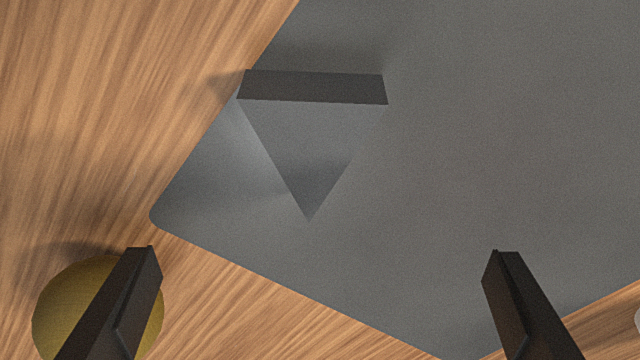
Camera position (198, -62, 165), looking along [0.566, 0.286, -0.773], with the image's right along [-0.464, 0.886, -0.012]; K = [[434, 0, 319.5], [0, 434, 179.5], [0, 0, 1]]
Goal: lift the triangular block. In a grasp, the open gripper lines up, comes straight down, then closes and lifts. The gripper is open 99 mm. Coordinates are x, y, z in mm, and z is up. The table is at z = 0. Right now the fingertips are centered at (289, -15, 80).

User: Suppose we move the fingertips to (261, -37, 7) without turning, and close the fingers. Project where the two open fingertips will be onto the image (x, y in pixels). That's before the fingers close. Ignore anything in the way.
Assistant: (178, 52) and (438, 55)

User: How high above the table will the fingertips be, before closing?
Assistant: 7 mm

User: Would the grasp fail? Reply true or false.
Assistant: true

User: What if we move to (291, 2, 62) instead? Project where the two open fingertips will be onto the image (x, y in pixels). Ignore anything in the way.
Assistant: (222, 239) and (508, 243)

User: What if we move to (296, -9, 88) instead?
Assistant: (164, 300) and (493, 304)

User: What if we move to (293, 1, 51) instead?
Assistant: (223, 220) and (491, 223)

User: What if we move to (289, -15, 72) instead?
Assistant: (165, 242) and (479, 246)

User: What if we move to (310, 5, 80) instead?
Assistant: (201, 313) and (491, 317)

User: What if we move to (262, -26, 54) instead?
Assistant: (172, 132) and (496, 135)

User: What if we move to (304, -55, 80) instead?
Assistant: (12, 247) and (347, 251)

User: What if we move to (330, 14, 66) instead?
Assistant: (215, 316) and (463, 319)
